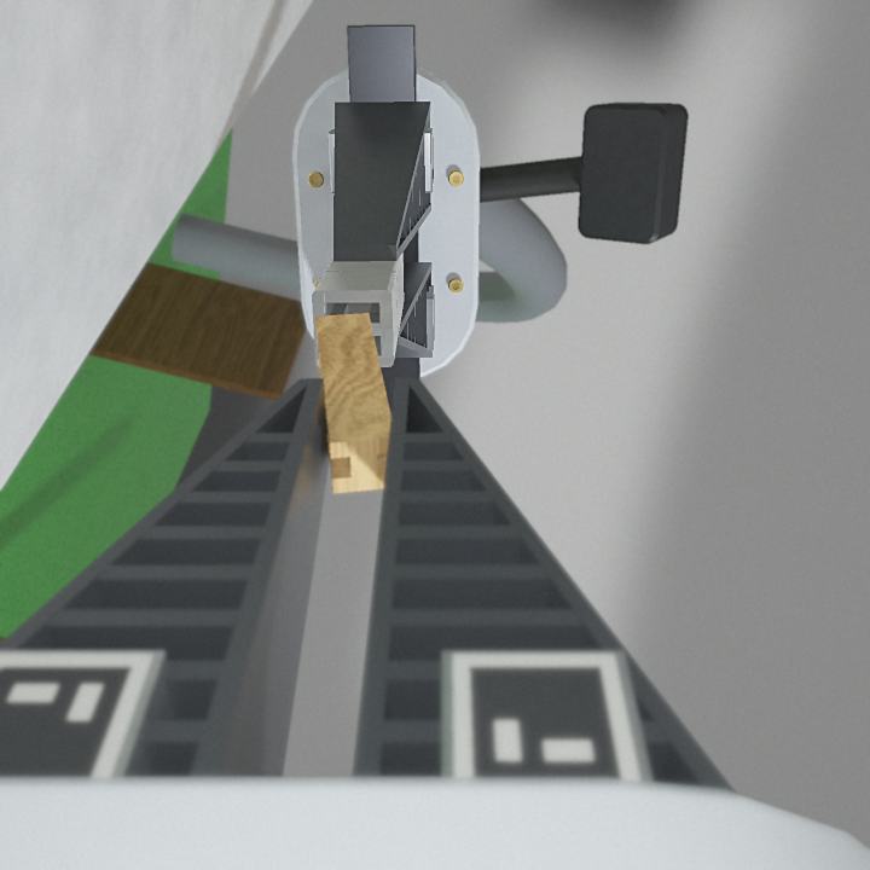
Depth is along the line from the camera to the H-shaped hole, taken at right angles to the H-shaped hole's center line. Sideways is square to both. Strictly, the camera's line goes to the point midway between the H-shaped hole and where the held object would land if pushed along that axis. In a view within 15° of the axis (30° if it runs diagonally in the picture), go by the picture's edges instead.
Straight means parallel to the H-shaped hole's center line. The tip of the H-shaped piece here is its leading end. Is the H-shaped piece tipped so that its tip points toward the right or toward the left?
Its tip points toward the left.

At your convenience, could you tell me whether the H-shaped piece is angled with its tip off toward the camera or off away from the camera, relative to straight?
Toward

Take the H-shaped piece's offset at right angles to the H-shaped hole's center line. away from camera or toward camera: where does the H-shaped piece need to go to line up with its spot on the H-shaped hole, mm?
away from camera, 3 mm

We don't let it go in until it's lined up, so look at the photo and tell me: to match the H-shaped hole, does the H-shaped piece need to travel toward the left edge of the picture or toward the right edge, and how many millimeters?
Toward the right edge, 1 mm

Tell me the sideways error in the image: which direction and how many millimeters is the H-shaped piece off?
Left, 1 mm
